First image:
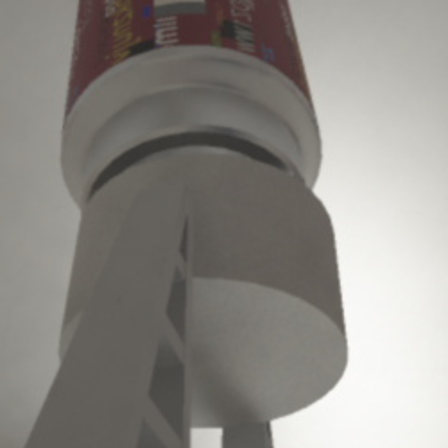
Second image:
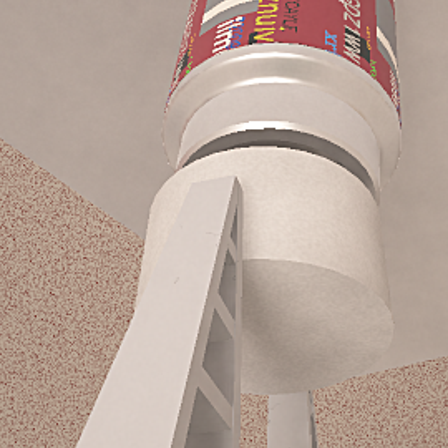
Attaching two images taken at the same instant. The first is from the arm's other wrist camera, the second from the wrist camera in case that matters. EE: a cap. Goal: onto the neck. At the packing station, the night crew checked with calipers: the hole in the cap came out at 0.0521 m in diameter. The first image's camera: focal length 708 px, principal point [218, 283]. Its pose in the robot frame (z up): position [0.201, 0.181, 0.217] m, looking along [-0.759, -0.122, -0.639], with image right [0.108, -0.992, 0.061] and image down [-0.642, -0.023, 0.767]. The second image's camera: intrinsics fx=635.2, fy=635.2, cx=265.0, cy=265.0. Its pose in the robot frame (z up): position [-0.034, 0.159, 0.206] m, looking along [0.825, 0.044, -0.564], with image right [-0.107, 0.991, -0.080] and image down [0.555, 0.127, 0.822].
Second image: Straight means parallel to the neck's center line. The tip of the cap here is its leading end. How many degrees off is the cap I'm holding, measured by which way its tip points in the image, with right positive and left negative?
-4°
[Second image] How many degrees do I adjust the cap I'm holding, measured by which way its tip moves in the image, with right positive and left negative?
4°
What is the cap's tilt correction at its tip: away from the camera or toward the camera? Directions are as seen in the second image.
The tip needs 3° toward the camera.
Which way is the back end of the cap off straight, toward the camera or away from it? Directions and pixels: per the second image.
Toward the camera, by 3°.
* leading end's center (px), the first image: [206, 247]
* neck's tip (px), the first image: [195, 219]
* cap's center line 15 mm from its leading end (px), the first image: [205, 303]
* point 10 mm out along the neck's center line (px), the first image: [197, 252]
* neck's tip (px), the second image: [275, 201]
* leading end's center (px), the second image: [264, 231]
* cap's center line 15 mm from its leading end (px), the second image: [263, 282]
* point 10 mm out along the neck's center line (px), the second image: [272, 233]
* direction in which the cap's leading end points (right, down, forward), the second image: [0.01, -0.80, 0.60]
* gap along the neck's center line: 9 mm
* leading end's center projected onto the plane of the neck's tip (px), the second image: [267, 202]
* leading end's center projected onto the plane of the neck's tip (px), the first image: [204, 217]
